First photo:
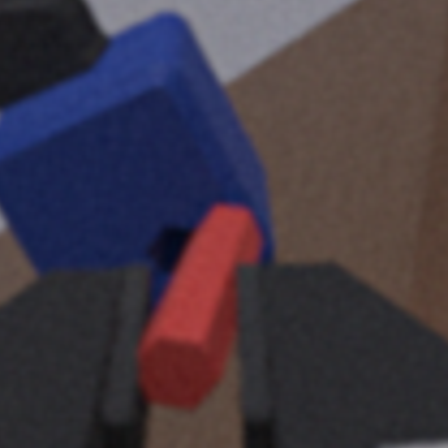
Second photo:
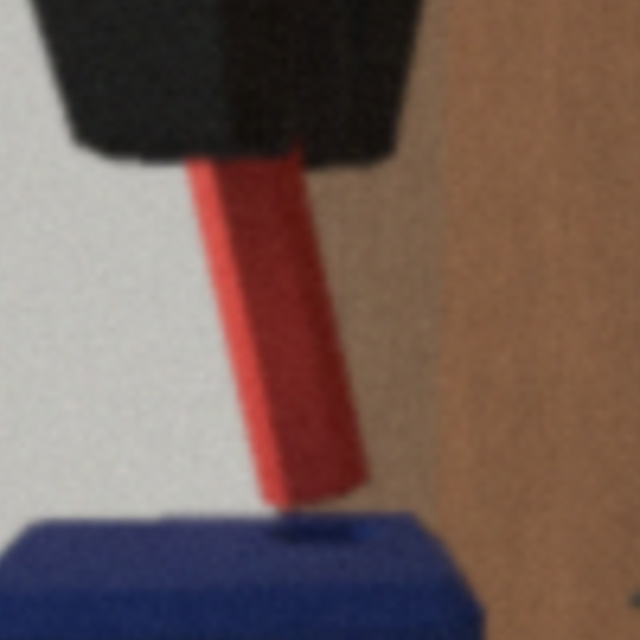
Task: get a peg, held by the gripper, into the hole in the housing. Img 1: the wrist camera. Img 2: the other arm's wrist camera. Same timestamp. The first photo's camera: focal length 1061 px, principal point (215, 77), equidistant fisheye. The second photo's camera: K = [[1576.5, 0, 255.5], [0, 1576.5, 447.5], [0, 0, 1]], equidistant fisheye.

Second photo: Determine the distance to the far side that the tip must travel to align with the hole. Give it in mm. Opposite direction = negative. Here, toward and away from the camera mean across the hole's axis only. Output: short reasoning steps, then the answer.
The second photo: tip at (317, 494), hole at (324, 533)
The first photo: tip at (229, 234), hole at (178, 253)
Let g be the gap along the axis, d the offset away from the second photo's camera, and s the offset to the right in the second photo
s ≈ -0.4 mm
In the second photo it looks 2.7 mm out along the axis: 0.99 g + 0.17 d = 2.7
In the first photo it looks 6.0 mm across the axis (right is positive): 0.88 d + 0.48 s = 6.0
Solving: g = 1.5 mm, d = 7.0 mm
So: -7.0
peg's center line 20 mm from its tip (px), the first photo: (208, 289)
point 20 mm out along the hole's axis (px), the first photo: (173, 337)
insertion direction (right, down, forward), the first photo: [0.00, -0.29, 0.96]
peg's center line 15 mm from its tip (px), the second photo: (270, 283)
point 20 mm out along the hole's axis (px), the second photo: (317, 223)
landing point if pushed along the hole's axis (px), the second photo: (318, 515)
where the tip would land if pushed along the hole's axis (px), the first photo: (229, 229)

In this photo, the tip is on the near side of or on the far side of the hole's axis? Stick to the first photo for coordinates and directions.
near side

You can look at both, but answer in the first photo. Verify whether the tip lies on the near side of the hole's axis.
yes
